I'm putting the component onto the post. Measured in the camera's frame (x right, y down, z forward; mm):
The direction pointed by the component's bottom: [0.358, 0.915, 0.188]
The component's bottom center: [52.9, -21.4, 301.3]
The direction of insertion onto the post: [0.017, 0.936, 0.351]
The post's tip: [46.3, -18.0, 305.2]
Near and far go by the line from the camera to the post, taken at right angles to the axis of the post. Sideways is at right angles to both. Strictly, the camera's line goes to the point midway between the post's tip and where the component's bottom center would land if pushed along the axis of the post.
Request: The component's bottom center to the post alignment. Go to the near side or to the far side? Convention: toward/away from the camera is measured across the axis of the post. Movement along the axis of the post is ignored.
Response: far side

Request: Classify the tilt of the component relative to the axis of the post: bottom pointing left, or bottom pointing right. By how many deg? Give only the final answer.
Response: right, 21°

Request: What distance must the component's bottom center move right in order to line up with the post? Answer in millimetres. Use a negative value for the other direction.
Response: -7.0

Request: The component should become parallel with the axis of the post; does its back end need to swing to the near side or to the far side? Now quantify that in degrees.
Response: near side, 5°
